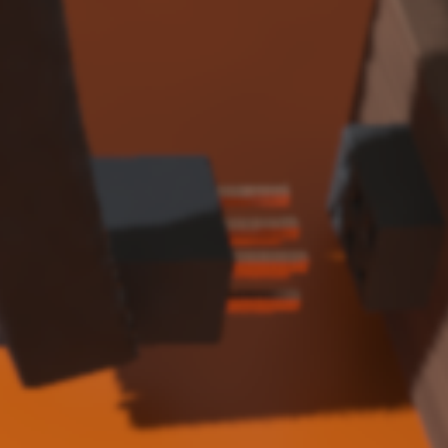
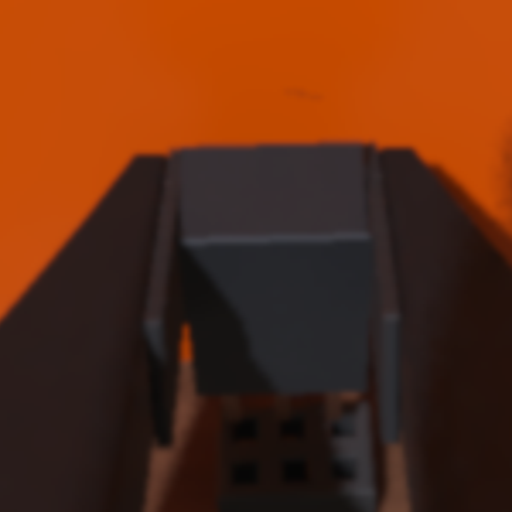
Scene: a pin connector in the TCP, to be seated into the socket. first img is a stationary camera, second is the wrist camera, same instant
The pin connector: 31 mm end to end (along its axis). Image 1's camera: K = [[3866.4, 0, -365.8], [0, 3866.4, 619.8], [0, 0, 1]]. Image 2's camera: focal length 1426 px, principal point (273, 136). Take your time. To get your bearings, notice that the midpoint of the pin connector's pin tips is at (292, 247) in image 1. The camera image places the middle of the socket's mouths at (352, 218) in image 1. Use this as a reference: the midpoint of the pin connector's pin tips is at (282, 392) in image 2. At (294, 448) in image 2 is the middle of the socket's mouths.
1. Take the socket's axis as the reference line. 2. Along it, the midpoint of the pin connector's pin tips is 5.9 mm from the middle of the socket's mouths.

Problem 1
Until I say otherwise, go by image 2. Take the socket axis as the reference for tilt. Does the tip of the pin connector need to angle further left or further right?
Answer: Further right

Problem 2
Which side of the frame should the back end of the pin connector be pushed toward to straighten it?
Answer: Left

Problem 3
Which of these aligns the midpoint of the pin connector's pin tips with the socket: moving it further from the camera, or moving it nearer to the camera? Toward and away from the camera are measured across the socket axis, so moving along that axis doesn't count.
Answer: nearer

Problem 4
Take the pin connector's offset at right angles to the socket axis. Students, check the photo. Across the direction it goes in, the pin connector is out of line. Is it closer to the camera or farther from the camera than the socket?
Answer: Farther
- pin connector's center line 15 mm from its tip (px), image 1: (146, 250)
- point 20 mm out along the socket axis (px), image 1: (158, 227)
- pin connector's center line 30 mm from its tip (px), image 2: (273, 198)
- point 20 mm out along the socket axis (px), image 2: (280, 334)
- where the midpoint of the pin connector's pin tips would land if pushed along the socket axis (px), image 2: (286, 423)
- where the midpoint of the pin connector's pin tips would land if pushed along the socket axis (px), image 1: (349, 244)

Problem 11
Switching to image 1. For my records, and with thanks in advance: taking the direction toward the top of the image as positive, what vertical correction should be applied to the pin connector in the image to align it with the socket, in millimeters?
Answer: +2.7 mm

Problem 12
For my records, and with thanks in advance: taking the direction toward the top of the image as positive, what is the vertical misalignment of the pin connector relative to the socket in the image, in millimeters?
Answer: -2.7 mm

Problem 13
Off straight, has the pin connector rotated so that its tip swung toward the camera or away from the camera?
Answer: Toward the camera

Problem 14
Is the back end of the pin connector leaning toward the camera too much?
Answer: No
